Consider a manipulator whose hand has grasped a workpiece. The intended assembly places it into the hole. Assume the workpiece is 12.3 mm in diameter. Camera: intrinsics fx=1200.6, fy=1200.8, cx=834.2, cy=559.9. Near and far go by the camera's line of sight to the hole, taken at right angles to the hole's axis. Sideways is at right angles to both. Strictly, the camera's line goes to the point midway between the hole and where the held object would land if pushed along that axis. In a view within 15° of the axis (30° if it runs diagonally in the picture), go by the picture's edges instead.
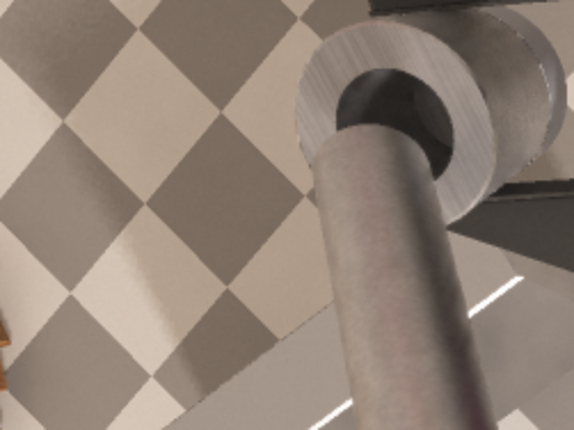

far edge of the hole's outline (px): [345, 155]
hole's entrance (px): [395, 131]
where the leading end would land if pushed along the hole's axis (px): [406, 151]
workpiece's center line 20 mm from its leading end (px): [397, 288]
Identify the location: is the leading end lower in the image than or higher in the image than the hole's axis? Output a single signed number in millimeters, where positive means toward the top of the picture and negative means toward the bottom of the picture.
-2.6
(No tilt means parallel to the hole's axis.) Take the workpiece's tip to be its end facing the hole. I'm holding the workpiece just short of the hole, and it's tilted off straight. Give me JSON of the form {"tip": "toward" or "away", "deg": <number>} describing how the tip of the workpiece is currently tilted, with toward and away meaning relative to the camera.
{"tip": "away", "deg": 9}
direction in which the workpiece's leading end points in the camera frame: [-0.34, -0.78, 0.53]
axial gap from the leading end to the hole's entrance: 12.4 mm
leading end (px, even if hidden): [371, 170]
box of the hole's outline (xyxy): [335, 68, 453, 191]
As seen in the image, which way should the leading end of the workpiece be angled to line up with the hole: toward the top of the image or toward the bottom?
bottom
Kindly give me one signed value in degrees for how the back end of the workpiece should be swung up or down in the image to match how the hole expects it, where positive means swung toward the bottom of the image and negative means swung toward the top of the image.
-33°
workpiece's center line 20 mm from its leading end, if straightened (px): [302, 206]
